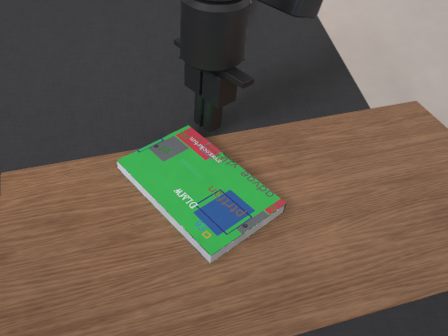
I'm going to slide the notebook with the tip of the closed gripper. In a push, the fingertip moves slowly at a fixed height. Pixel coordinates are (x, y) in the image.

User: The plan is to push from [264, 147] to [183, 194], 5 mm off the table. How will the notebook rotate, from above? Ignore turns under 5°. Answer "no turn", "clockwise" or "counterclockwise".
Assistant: no turn
